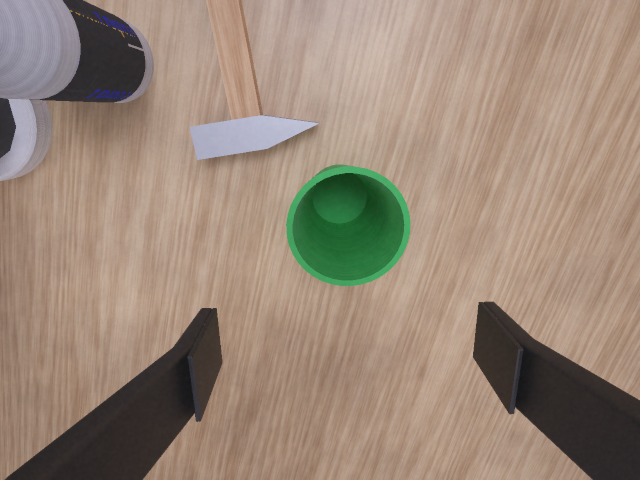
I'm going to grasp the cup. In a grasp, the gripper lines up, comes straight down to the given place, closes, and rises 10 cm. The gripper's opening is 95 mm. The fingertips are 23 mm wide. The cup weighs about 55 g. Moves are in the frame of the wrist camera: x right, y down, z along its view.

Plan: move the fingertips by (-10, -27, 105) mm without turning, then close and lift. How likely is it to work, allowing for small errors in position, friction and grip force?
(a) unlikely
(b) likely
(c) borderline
c
